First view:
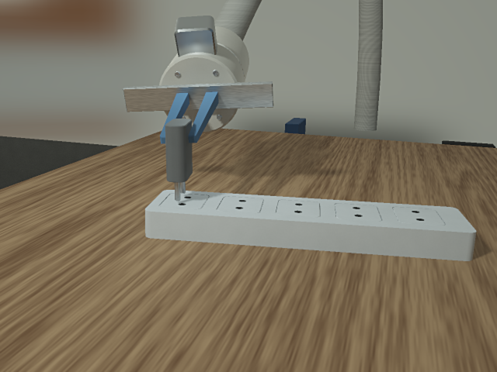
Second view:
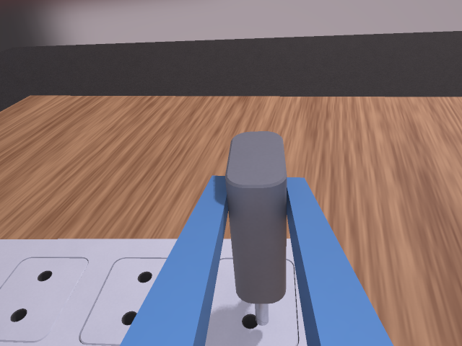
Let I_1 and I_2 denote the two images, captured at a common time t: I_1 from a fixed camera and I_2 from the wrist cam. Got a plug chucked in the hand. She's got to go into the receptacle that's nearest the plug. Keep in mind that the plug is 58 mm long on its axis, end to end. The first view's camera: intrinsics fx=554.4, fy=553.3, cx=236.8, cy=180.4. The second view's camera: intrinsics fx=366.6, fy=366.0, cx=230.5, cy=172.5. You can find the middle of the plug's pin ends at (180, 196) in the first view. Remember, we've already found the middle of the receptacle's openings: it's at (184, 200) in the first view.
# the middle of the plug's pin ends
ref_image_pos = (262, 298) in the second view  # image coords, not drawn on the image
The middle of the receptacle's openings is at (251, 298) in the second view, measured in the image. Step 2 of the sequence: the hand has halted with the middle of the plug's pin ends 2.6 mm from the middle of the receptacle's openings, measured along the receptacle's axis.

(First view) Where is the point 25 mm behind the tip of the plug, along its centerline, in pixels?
(179, 165)
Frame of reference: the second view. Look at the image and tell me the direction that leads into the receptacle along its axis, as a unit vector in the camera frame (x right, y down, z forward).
[0.09, 0.84, 0.54]
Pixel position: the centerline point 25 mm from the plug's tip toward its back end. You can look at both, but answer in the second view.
(260, 245)
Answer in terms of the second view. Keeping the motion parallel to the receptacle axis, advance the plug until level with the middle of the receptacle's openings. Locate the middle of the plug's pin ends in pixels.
(262, 303)
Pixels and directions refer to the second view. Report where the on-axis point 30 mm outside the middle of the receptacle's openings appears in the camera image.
(246, 238)
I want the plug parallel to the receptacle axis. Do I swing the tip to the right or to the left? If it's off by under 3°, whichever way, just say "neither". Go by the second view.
neither
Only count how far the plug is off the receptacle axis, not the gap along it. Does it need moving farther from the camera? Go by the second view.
Yes.
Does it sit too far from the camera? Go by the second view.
No.
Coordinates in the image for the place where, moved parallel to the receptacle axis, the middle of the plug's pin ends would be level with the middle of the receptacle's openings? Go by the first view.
(180, 199)
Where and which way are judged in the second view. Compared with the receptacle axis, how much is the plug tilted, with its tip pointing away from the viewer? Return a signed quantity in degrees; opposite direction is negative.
-2
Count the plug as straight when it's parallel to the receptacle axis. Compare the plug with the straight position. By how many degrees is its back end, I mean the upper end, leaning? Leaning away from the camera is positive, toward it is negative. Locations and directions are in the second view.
+2°
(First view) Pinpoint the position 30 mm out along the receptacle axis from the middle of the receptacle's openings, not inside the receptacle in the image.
(185, 162)
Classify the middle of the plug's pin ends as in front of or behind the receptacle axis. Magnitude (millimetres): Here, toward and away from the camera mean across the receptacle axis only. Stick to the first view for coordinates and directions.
2.7 mm behind
